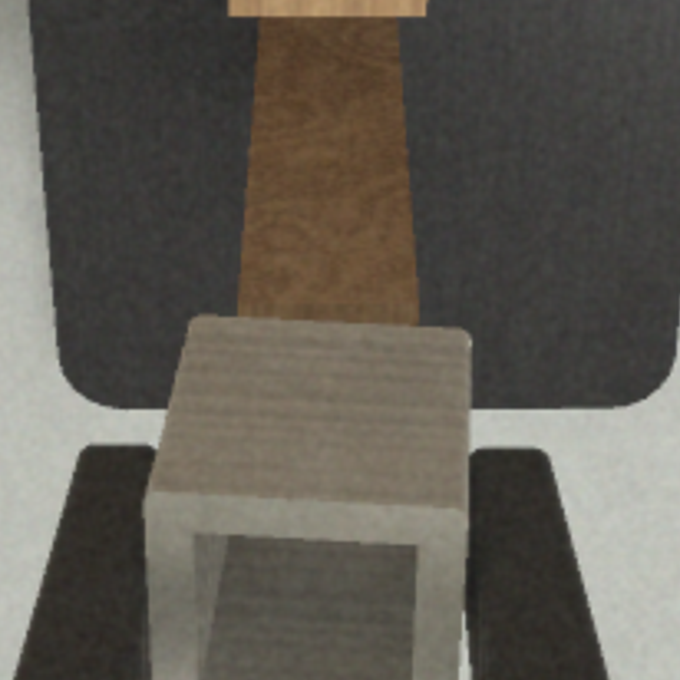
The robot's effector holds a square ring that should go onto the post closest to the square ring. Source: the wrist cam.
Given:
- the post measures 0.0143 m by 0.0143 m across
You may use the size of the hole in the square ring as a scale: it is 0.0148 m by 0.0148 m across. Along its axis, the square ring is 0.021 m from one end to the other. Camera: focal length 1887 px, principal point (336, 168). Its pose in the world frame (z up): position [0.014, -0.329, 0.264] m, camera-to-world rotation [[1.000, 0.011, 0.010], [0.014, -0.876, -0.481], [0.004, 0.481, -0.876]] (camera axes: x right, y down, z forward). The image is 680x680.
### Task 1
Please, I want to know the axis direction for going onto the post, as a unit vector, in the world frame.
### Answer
[0.00, 0.00, -1.00]
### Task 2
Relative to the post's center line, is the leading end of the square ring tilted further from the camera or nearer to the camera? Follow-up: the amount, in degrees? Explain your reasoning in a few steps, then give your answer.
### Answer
If it were straight, the square ring would be seen about 37° from end-on
It's seen about 37° from end-on
Its rear end leans 37 - 37 = 0°
Answer: 0°
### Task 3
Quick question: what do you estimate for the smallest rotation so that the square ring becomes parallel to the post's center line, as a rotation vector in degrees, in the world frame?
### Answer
[0, 4, 0]
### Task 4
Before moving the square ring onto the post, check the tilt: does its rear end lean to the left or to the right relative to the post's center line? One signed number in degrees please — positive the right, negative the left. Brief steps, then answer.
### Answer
Leading end at (328, 434)
20 mm back along its center line: (306, 610)
If it were straight, that would be at (328, 612)
The difference has a component of 22.1 px to the left
At about 14.7 px/mm, that's 22.1 / 14.7 = 1.5 mm
Its rear end leans asin(1.5 / 20) = 4° that way, so its leading end points to the right
Answer: -4
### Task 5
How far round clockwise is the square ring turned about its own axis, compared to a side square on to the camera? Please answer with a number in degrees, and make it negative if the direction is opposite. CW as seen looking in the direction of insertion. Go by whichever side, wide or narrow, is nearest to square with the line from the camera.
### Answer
-5
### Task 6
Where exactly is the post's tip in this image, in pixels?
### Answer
(328, 378)
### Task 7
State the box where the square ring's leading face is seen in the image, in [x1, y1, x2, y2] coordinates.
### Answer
[189, 312, 472, 549]
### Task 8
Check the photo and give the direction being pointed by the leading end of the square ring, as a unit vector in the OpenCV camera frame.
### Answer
[0.07, -0.47, 0.88]
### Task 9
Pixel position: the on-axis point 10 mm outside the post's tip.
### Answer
(328, 454)
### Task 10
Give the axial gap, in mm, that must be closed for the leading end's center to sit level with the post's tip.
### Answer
7.5 mm
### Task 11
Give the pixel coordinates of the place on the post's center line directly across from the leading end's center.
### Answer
(328, 434)
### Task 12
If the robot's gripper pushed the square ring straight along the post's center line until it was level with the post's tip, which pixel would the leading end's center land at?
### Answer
(328, 378)
